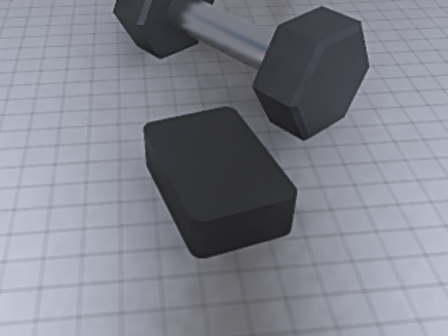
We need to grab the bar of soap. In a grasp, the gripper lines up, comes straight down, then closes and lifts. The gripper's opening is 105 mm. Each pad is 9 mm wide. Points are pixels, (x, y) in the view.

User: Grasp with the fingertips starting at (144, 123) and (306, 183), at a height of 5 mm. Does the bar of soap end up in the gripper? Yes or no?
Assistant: No
